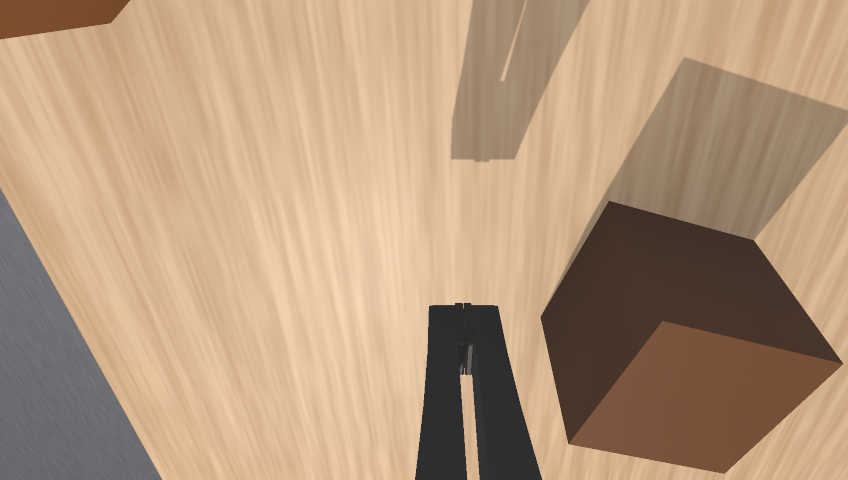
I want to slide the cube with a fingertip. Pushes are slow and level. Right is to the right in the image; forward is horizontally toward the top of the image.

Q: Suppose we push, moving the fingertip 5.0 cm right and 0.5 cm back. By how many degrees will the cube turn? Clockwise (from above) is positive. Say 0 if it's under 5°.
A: 12

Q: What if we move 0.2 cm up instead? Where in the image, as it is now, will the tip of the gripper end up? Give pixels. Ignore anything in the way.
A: (462, 324)

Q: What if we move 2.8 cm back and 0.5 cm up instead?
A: (459, 403)

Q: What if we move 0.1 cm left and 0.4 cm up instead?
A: (459, 330)

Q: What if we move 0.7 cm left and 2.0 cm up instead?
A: (437, 376)

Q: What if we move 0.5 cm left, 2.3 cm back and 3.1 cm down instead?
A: (438, 300)

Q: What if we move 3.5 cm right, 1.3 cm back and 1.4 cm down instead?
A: (578, 316)

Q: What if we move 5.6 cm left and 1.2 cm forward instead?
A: (241, 283)
